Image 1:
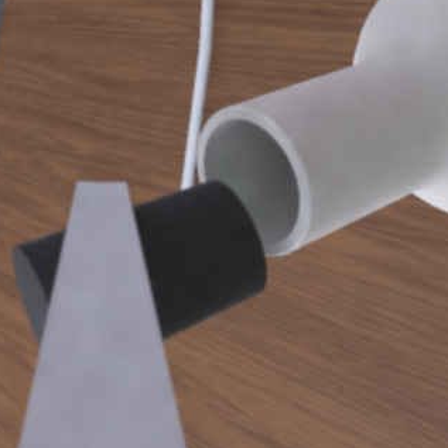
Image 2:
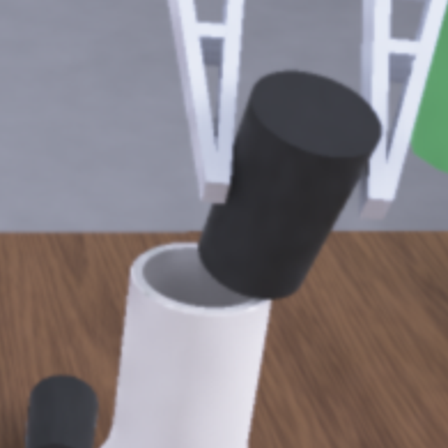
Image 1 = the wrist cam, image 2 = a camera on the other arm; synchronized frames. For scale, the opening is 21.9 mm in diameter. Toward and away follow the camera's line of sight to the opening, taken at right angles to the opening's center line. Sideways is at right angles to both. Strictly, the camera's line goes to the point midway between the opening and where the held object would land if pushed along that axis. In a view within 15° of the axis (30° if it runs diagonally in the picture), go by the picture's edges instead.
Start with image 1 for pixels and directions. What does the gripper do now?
Tilt the grasped stopper's tail end 16° toward the camera, pivoting on its tip. Shift the grasped stopper 7.1 mm up in the image and 4.8 mm toward the camera. Then push it straight in.
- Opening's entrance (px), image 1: x=248, y=182
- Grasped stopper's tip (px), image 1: x=232, y=236
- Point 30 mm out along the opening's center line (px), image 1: x=106, y=240
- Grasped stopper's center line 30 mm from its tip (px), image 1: x=68, y=304
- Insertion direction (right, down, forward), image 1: [0.79, -0.21, 0.57]
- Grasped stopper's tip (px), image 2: x=251, y=259
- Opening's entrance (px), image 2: x=201, y=276
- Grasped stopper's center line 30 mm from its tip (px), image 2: x=306, y=135
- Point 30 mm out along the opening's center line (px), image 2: x=222, y=129
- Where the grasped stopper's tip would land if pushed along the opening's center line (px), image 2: x=248, y=278
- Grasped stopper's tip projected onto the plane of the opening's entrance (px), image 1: x=249, y=229
